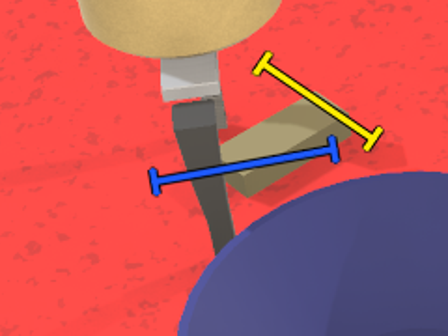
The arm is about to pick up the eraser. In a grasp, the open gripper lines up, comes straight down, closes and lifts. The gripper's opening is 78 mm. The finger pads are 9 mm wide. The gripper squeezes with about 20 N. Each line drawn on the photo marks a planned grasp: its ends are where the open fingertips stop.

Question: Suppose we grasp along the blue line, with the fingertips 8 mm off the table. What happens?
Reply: It slips out as the fingers close.
